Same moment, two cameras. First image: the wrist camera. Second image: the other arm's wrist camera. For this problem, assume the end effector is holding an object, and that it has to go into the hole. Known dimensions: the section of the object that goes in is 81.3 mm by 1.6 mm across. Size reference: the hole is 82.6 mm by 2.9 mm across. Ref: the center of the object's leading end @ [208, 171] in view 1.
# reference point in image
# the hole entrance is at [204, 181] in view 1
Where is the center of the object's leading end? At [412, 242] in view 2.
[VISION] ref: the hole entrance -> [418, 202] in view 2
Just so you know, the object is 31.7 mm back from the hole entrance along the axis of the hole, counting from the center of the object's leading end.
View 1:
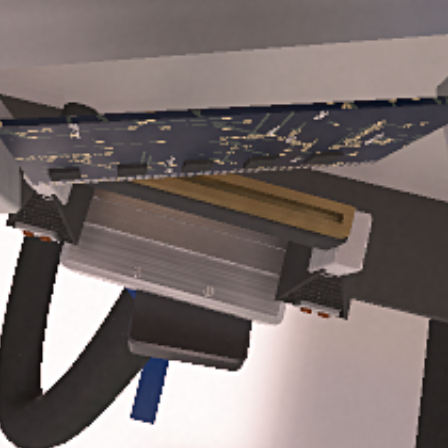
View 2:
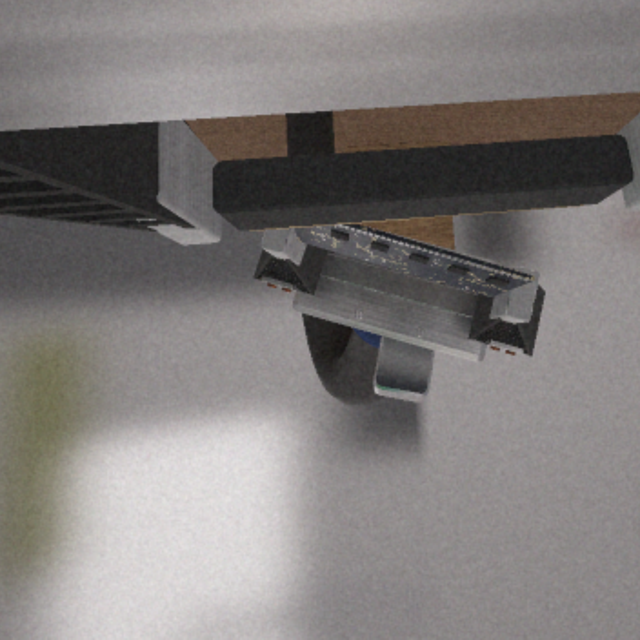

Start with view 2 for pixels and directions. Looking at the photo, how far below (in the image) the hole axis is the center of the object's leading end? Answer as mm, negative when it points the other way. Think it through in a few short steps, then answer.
Leading end at [412, 242], hole at [418, 202]
Gap along the axis ≈ 31.7 mm
Pushed straight in, it lands at [420, 220]
Its miss has a component of 17.8 px toward the bottom of the picture
Scale that way ≈ 3.73 px/mm
Offset = 17.8 / 3.73 = 4.8 mm
So: 4.8
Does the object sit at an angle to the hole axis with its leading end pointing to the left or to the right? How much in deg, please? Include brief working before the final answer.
Leading end at [412, 242]
50 mm back along its center line: [396, 267]
If it were straight, that would be at [404, 265]
The difference has a component of 8.6 px to the left
At about 2.47 px/mm, that's 8.6 / 2.47 = 3.5 mm
Its back end leans asin(3.5 / 50) = 4° that way, so its leading end points to the right
So: right, 4°
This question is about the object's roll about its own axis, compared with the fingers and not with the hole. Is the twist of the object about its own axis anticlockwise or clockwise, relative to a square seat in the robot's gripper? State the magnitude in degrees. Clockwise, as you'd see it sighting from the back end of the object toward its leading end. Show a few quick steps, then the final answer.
Across its leading end, its midline runs from [294, 207] to [529, 276]
Square in the fingers, that would run from [294, 207] to [529, 277]
So it's rolled about 0°
So: 0°
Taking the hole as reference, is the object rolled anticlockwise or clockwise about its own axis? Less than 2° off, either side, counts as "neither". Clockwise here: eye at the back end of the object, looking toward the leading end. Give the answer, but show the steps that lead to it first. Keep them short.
Across its leading end, its midline runs from [294, 207] to [529, 276]
Matched to the hole, that would run from [287, 250] to [530, 234]
So it's rolled about 20° anticlockwise
So: anticlockwise
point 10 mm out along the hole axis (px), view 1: [207, 173]
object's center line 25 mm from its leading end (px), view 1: [226, 147]
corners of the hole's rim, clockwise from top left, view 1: [69, 139], [342, 213], [339, 223], [66, 148]
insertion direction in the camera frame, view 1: [-0.05, 0.23, 0.97]
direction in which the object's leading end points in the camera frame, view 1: [-0.12, 0.20, 0.97]
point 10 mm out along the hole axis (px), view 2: [415, 211]
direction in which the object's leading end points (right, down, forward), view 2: [0.11, -0.27, -0.96]
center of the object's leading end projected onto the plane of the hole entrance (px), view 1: [199, 196]
